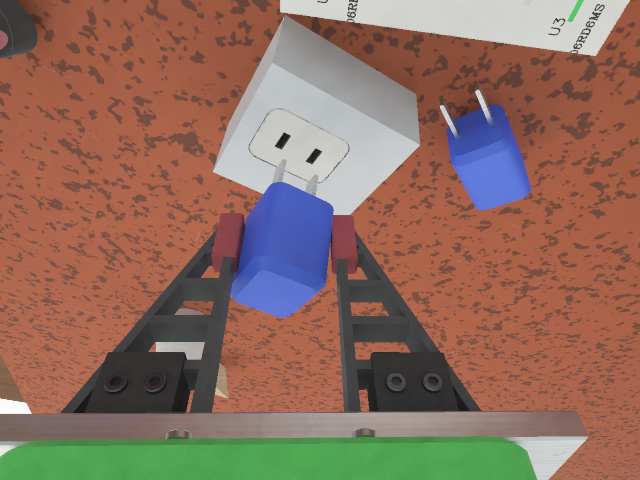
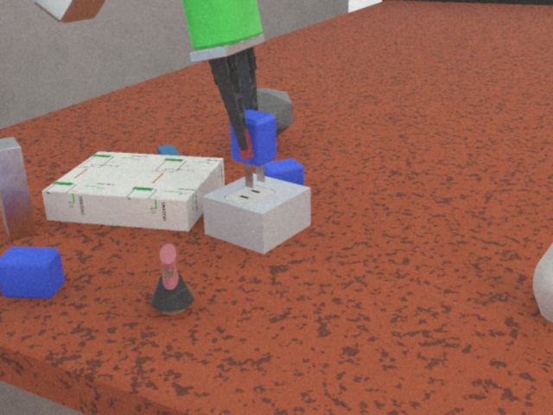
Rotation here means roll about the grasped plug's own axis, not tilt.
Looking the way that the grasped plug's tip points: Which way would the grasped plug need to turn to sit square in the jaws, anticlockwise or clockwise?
Anticlockwise
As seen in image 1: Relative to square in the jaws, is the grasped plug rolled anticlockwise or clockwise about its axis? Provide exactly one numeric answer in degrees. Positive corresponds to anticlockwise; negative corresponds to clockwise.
-27
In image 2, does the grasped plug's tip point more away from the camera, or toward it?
Away
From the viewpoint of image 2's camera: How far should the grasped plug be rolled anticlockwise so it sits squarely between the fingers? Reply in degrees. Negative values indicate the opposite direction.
+27
